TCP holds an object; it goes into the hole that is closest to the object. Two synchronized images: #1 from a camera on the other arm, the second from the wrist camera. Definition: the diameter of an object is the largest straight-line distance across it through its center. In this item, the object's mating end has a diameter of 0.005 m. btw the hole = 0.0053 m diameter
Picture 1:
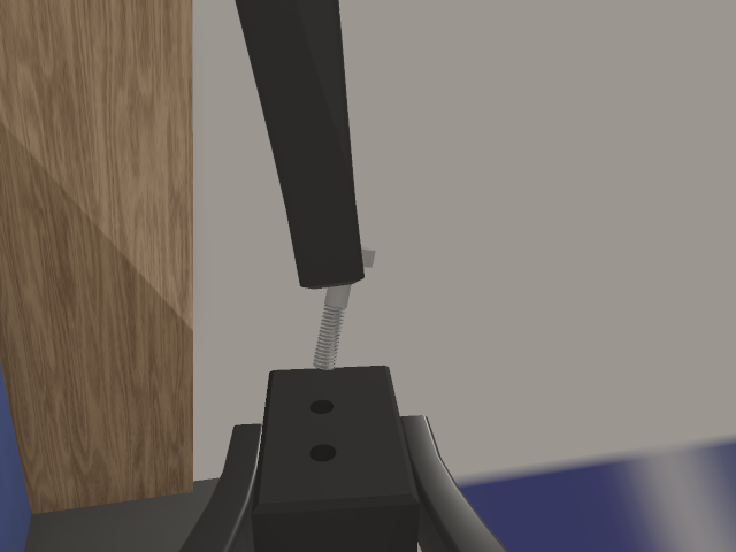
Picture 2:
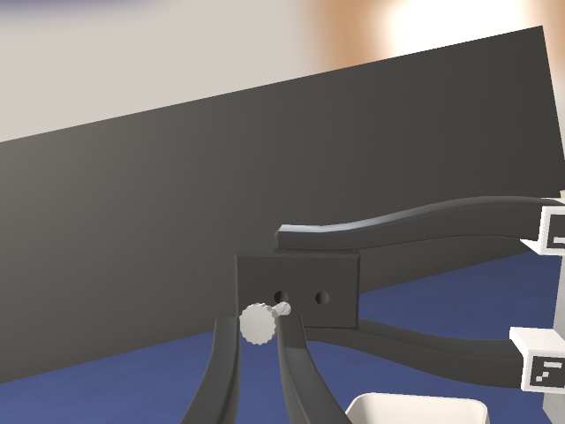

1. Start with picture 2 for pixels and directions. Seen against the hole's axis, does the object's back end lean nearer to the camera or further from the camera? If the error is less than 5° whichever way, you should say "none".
nearer
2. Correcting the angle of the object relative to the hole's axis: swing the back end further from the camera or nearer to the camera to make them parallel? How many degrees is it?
further, 10.6°
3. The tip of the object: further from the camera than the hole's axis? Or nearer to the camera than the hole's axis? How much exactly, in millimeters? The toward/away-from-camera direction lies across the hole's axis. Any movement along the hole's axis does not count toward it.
nearer, 1.0 mm
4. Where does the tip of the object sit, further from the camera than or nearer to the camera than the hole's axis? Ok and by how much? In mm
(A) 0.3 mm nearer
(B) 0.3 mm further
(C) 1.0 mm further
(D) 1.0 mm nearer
D
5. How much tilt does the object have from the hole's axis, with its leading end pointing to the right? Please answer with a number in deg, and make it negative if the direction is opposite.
+16.7
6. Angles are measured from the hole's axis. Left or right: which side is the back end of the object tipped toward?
Left
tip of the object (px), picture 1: (323, 366)
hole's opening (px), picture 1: (321, 406)
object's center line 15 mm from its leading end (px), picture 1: (336, 298)
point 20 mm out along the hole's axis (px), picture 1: (319, 327)
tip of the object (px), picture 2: (284, 308)
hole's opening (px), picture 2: (281, 297)
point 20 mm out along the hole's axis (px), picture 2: (277, 320)
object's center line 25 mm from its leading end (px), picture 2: (258, 323)
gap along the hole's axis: 11.6 mm
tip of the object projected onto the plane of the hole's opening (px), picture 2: (286, 295)
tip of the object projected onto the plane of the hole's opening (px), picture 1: (324, 412)
